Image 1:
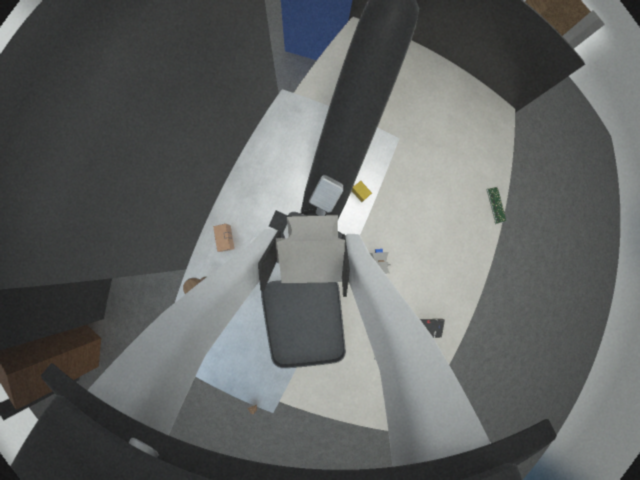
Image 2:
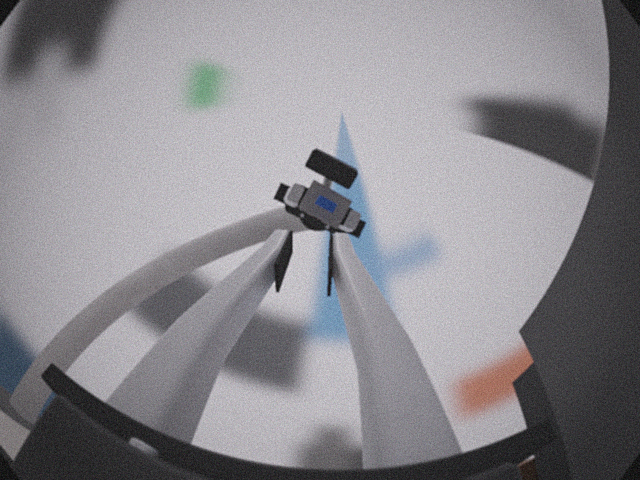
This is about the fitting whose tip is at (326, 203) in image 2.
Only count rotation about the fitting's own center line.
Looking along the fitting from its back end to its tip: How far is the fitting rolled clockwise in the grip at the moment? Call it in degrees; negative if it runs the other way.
-4
